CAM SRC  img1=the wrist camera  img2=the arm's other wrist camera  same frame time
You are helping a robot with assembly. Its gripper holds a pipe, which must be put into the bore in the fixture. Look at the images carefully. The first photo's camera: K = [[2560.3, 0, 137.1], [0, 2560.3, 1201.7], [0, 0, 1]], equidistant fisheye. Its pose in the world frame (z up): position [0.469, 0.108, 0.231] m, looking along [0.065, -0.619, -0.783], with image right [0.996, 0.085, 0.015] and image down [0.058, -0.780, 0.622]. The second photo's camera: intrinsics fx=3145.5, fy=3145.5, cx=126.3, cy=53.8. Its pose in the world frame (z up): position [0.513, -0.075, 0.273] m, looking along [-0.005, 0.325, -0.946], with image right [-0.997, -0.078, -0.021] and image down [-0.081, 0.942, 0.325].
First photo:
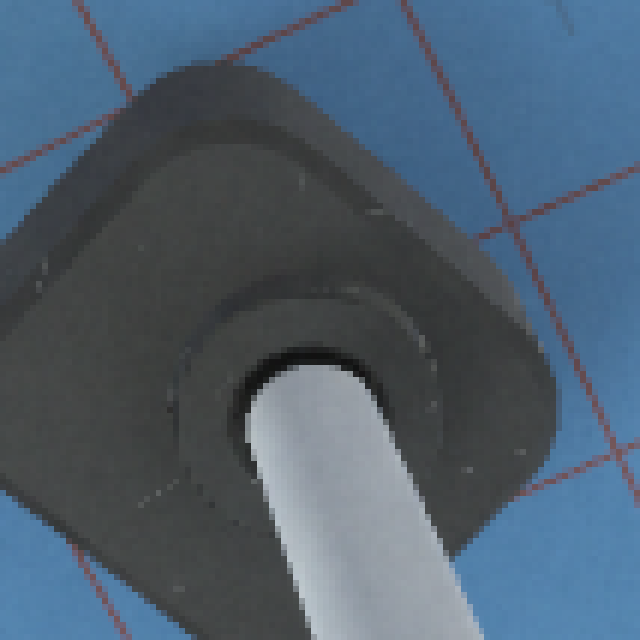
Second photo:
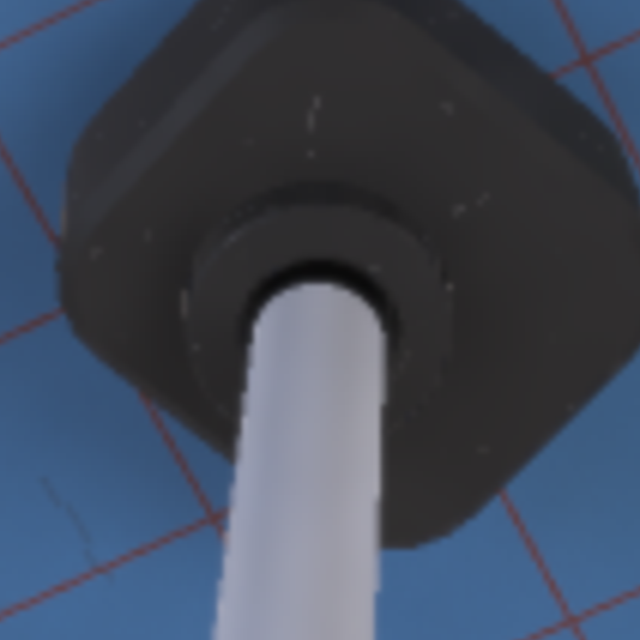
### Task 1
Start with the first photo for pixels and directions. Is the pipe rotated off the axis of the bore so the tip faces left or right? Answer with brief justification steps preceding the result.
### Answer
Tip at (313,425)
30 mm back along its center line: (372,574)
If it were straight, that would be at (344,573)
The difference has a component of 27.1 px right
At about 13.71 px/mm, that's 27.1 / 13.71 = 2.0 mm
Its tail end leans asin(2.0 / 30) = 4° that way, so its tip points left
Final answer: Left

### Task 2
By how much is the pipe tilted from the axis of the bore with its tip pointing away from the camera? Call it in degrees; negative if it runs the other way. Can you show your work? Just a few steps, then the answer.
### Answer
Tip at (313,425)
30 mm back along its center line: (372,574)
If it were straight, that would be at (344,573)
The difference has a component of 7.5 px away from the camera
At about 12.35 px/mm, that's 7.5 / 12.35 = 0.6 mm
Its tail end leans asin(0.6 / 30) = 1° that way, so its tip points toward the camera
Final answer: -1

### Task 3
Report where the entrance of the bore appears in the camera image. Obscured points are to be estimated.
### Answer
(309,420)

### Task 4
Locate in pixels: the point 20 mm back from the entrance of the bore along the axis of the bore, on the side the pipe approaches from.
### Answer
(328,513)

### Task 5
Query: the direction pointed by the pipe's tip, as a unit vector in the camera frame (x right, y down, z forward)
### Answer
[-0.08, -0.62, 0.78]

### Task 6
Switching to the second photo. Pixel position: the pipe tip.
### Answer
(318,344)

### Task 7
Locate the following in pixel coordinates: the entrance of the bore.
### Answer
(319,330)

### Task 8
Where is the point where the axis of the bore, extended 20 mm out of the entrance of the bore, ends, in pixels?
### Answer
(328,434)

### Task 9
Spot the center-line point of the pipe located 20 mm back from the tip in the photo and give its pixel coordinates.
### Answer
(309,448)

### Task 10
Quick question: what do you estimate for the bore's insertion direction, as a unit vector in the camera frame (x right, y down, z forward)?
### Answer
[0.02, -0.32, 0.95]

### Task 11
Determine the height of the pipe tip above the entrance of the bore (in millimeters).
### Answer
2.0 mm

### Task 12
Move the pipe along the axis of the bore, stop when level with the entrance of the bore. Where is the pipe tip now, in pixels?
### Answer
(317,334)

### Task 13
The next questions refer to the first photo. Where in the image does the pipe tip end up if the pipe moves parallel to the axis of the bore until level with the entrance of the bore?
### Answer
(311,417)
